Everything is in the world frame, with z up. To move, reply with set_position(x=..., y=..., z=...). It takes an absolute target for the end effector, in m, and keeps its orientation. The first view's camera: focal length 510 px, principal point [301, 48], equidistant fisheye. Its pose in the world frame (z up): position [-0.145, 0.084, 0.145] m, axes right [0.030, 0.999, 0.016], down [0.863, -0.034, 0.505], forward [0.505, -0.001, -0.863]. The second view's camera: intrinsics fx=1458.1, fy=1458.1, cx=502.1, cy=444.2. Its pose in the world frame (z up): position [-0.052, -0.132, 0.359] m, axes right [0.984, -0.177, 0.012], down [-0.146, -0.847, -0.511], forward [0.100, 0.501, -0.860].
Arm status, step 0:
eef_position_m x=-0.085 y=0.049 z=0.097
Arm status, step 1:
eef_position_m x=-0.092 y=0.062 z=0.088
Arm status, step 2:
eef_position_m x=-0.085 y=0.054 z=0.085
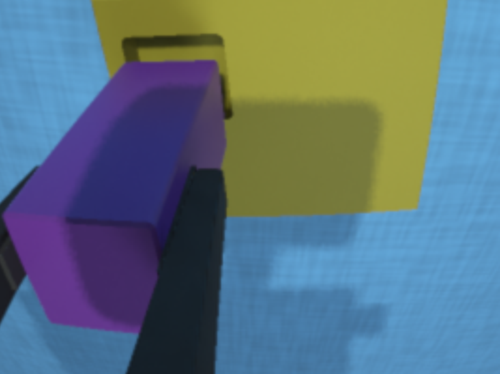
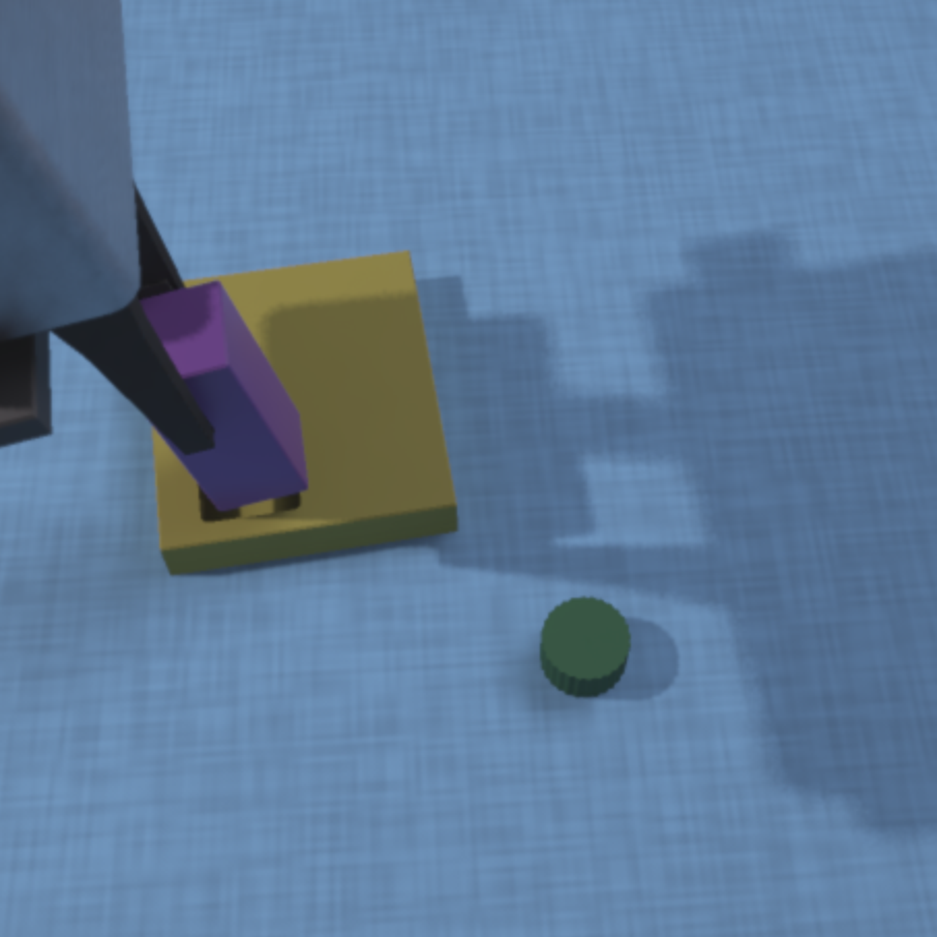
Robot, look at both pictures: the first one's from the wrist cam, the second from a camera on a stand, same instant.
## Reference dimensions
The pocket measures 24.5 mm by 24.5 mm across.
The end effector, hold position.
set_position(x=-0.085, y=0.054, z=0.085)

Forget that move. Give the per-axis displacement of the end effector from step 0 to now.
x=0.000 y=0.005 z=-0.012

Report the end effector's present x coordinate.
-0.085 m
